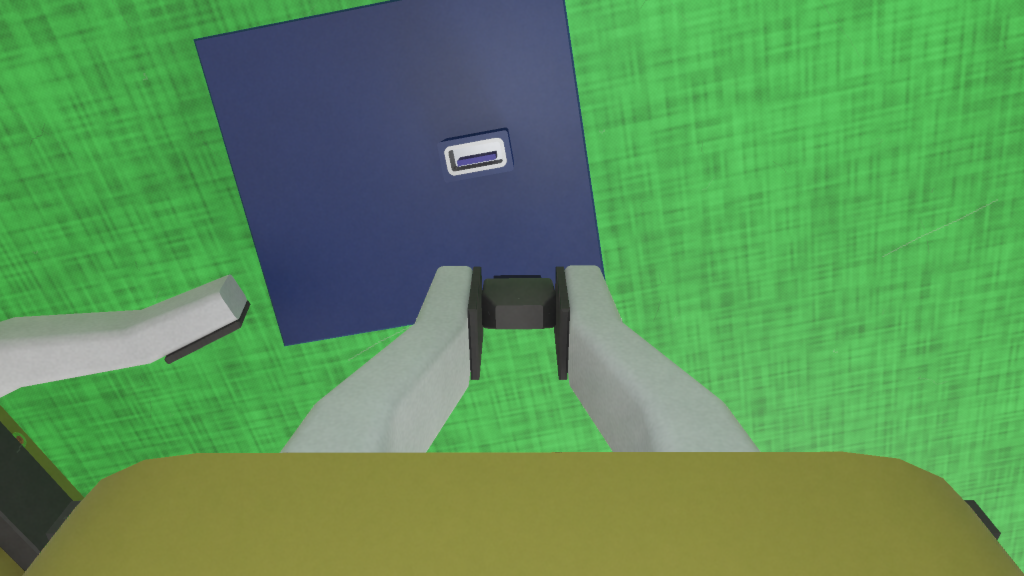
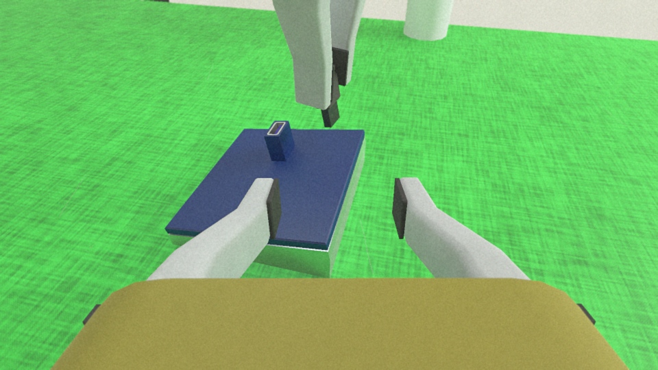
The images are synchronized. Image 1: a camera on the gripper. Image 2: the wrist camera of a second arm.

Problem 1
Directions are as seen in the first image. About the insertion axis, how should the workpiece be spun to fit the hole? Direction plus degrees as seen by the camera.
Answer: CCW 10°

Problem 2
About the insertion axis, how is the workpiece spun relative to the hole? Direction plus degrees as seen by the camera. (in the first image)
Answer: CW 10°

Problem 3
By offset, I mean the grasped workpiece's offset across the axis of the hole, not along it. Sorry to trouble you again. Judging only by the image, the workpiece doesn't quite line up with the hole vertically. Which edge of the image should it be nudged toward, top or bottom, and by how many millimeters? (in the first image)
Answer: Top, 31 mm

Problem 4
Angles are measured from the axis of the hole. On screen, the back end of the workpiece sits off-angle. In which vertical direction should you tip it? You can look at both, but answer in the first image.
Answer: Down

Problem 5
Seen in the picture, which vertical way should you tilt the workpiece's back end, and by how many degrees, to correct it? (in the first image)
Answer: Down, 3°
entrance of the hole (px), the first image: [475, 156]
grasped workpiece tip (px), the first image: [517, 283]
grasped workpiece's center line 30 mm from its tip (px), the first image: [519, 316]
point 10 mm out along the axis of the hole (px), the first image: [472, 160]
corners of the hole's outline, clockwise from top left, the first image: [447, 150], [499, 141], [503, 162], [452, 172]
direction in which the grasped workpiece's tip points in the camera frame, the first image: [-0.01, -0.23, 0.97]
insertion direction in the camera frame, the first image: [0.01, -0.28, 0.96]
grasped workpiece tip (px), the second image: [332, 122]
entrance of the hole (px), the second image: [276, 128]
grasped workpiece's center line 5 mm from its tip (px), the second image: [330, 114]
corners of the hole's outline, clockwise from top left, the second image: [276, 122], [284, 122], [276, 134], [268, 134]
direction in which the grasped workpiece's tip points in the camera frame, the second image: [0.17, 0.77, 0.61]
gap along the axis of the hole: 1 mm
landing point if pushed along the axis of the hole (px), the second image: [332, 124]
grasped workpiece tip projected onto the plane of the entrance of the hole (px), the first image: [517, 282]
